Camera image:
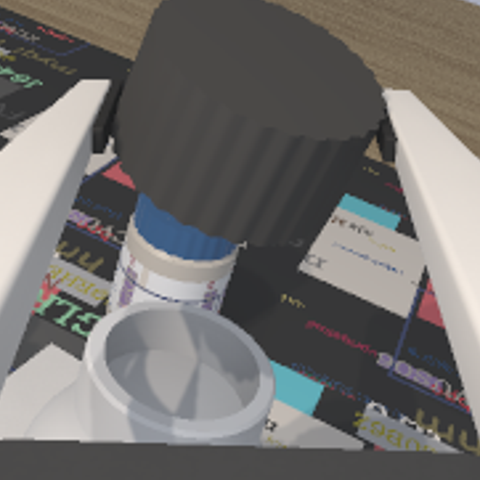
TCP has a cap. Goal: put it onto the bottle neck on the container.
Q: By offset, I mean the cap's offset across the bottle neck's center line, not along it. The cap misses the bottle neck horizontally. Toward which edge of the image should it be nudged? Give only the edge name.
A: right
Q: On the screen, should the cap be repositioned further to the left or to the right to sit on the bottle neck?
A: It should be repositioned further to the right.
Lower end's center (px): (223, 159)
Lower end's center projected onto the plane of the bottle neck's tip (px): (167, 343)
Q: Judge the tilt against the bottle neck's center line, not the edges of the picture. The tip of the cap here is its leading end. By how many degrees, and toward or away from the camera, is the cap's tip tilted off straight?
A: 9.4 degrees, away from the camera.
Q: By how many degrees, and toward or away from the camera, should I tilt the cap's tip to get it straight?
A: 9.4 degrees, toward the camera.
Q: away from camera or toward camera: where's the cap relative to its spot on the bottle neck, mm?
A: away from camera, 4.0 mm
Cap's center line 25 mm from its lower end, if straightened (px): (255, 54)
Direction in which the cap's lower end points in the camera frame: [-0.37, 0.79, 0.48]
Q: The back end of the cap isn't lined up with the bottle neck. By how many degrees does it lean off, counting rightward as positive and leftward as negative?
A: +7.5°
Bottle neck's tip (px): (183, 360)
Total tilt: 12.0°
